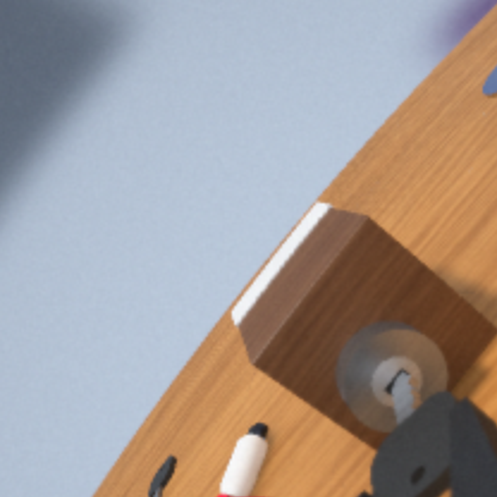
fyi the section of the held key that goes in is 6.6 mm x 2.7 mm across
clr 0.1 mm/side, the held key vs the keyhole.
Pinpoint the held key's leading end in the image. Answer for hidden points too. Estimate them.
[404, 377]

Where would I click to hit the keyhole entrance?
[397, 382]

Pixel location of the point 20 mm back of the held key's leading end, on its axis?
[413, 424]

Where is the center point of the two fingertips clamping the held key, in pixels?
[418, 460]

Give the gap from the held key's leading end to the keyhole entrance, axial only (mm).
1

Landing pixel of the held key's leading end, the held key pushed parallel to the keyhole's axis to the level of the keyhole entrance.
[402, 375]

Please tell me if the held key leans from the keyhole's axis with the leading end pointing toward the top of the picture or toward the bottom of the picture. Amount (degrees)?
12.8 deg up

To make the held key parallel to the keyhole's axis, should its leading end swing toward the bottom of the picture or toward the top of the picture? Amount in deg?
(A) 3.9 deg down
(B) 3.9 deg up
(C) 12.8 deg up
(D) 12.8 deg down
D

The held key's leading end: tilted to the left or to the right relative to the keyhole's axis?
Right

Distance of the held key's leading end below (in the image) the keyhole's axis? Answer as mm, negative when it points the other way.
-1

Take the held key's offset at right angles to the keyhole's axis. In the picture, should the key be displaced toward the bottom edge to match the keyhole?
Yes

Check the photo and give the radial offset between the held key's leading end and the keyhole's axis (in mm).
2
